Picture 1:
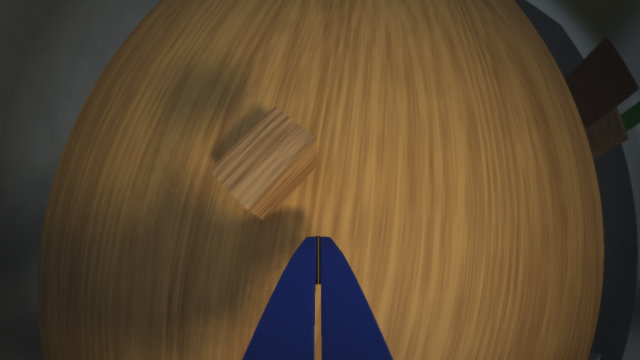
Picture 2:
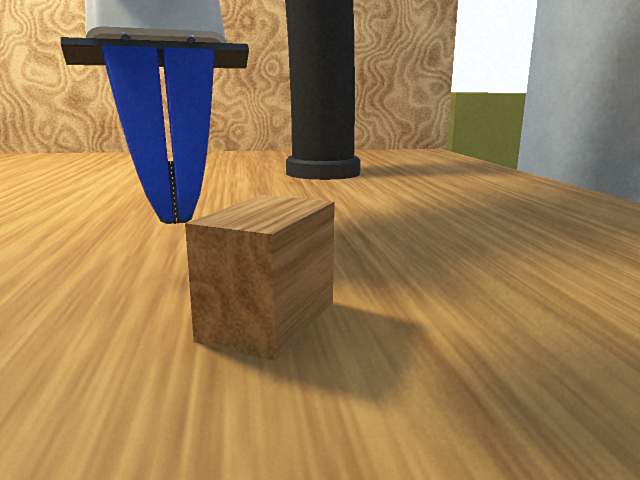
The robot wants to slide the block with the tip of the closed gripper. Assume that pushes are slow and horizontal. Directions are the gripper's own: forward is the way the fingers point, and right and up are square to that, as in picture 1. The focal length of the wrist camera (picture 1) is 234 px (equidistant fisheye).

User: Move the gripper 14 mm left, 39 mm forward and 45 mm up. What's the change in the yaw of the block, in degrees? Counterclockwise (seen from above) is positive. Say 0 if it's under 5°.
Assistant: 26

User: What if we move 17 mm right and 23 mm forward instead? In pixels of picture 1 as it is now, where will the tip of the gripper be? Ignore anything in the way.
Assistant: (344, 217)

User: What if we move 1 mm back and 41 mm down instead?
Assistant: (318, 287)

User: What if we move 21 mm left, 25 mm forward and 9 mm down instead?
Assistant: (288, 227)

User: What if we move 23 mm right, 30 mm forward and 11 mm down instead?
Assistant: (350, 226)

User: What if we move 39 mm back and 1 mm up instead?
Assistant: (318, 290)

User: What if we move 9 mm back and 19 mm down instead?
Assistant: (318, 272)
